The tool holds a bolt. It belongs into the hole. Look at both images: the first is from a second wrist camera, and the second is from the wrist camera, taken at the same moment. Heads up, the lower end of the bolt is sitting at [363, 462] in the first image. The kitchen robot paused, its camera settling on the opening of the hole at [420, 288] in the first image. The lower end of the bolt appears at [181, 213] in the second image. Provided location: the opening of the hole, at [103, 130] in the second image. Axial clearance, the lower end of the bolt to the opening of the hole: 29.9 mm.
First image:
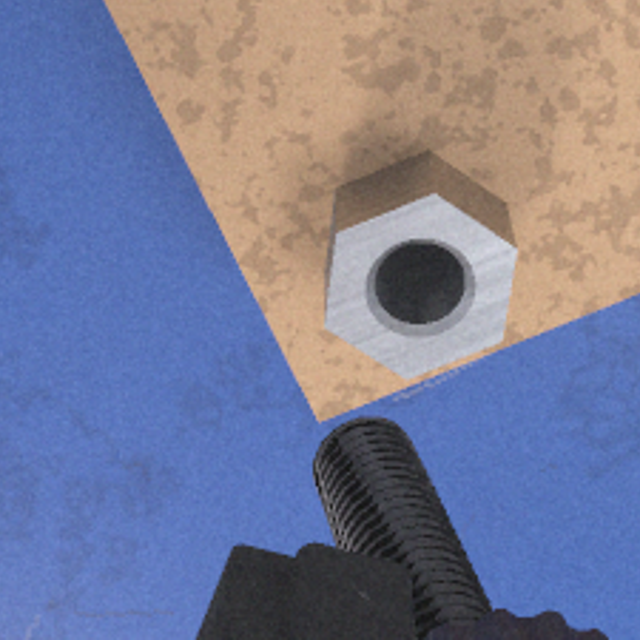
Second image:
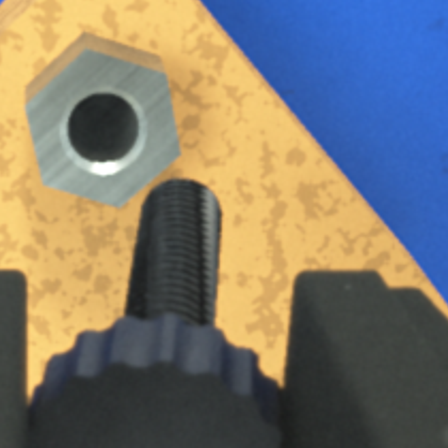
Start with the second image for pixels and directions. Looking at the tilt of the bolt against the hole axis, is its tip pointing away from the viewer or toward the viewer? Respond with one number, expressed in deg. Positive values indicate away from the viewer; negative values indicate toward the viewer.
-6.4
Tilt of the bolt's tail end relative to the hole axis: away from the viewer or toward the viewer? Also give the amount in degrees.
Away, 6.4°
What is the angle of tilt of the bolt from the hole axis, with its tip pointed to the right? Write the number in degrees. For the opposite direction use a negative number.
10.0
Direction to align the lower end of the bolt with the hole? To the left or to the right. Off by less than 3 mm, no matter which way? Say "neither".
Left
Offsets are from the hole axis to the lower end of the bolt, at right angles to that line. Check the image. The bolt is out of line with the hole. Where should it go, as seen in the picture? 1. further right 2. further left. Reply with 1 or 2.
2
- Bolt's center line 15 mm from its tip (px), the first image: [409, 574]
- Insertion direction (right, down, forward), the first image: [-0.10, -0.29, 0.95]
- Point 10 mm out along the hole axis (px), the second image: [107, 154]
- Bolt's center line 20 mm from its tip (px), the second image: [168, 324]
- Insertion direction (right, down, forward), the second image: [-0.01, -0.47, 0.88]
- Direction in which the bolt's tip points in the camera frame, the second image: [0.13, -0.59, 0.80]
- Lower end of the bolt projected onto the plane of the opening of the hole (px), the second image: [156, 130]
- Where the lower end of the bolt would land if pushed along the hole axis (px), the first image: [356, 270]
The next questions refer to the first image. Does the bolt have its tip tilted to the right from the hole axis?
No
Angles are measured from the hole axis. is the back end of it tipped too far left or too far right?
right
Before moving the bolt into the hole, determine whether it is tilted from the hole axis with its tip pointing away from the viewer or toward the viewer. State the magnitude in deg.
Away, 4.6°
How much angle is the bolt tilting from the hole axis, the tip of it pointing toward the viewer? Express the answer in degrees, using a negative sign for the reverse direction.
-4.6
